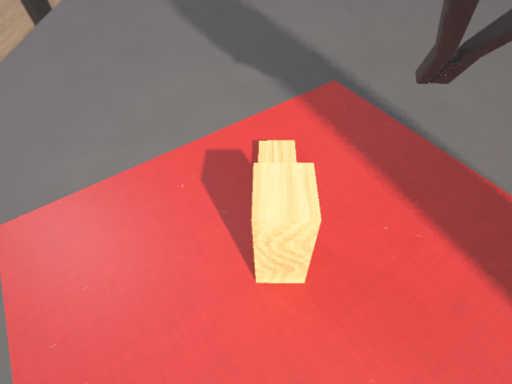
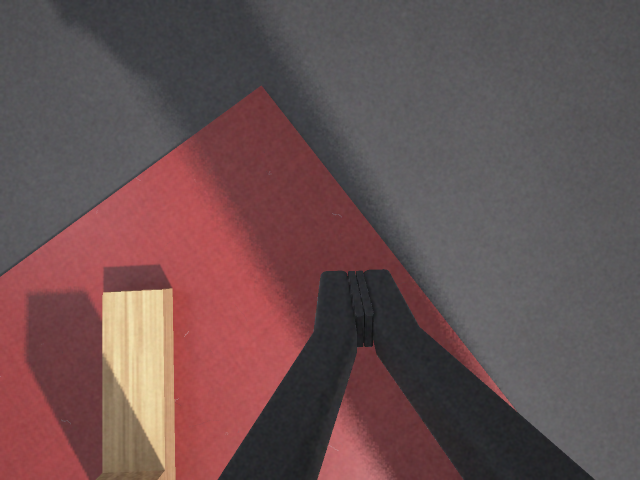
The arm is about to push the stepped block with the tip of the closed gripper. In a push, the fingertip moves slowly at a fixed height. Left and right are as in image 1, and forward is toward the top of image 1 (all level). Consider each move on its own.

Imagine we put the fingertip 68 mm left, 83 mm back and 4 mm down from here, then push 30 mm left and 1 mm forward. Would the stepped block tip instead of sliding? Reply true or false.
true

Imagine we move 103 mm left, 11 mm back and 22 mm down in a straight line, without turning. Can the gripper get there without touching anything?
Yes

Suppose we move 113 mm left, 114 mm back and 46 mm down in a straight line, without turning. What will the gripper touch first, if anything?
The stepped block

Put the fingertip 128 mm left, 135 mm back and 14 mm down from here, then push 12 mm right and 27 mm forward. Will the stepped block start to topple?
No

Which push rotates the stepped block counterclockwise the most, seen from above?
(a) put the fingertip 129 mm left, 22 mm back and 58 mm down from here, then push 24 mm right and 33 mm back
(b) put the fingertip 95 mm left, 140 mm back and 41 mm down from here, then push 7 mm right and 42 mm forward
(b)

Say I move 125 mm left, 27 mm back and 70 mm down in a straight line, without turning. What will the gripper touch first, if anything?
The stepped block
